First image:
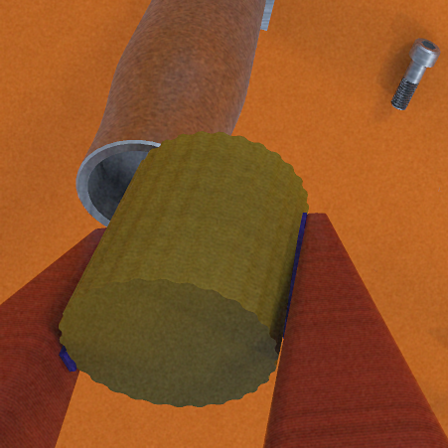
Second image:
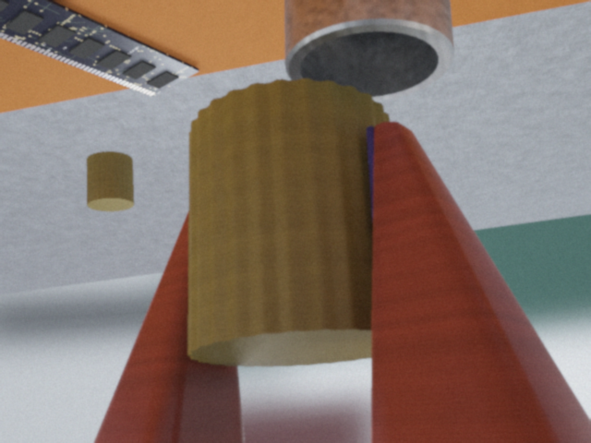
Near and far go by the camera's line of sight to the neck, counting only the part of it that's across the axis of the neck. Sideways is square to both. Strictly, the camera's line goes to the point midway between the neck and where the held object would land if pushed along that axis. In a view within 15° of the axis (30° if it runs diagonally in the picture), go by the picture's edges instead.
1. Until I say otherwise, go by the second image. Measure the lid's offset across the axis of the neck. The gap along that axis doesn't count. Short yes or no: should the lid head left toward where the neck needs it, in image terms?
No
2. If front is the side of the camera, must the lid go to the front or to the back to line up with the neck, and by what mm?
To the front, 9.5 mm.
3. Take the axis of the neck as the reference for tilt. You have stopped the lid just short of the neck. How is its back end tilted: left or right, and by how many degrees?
Right, 3°
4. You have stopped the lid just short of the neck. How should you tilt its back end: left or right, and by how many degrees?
Left, 3°
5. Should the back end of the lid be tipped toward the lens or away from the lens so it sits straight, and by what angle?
Away from the lens, 7°
